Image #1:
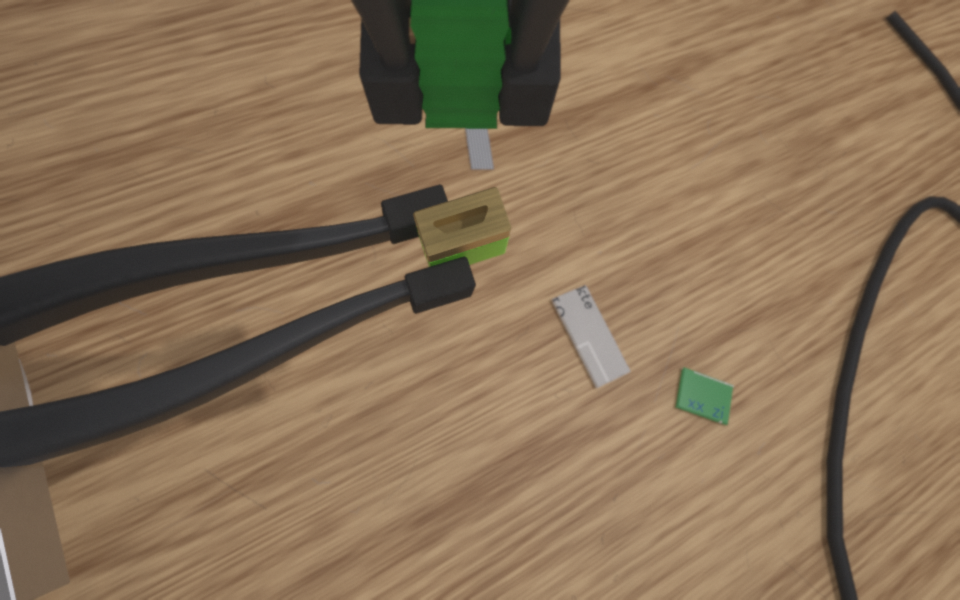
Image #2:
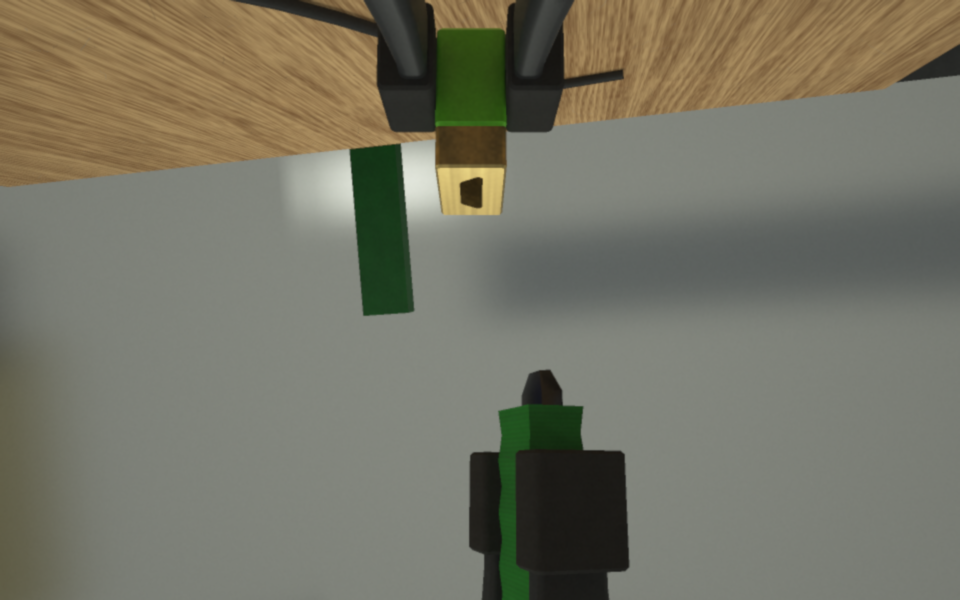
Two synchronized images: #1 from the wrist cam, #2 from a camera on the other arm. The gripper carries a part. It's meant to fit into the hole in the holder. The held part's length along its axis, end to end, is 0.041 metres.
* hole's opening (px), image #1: x=462, y=220
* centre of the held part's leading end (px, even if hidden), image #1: x=461, y=118
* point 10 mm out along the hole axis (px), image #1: x=462, y=207
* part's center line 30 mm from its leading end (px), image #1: x=460, y=26
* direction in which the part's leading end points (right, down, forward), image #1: [-0.02, 0.15, 0.99]
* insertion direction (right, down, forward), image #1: [-0.02, 0.15, 0.99]
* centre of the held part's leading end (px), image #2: x=538, y=372
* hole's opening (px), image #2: x=471, y=193
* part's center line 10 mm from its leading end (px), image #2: x=539, y=436
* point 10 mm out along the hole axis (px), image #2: x=471, y=252
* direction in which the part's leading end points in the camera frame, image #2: [0.00, -0.97, 0.23]
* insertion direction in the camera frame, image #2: [0.00, -0.97, 0.23]
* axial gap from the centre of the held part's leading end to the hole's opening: 29 mm
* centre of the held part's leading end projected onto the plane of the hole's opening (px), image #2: x=534, y=201
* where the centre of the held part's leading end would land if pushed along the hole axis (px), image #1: x=462, y=172

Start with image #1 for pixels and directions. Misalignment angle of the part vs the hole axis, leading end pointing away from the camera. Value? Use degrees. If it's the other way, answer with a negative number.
0

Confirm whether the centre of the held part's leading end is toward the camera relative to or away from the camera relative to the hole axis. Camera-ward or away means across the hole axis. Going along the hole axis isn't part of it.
away

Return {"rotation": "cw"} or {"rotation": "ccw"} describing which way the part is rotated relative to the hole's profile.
{"rotation": "cw"}

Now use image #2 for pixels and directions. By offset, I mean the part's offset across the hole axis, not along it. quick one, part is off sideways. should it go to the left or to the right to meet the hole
to the left
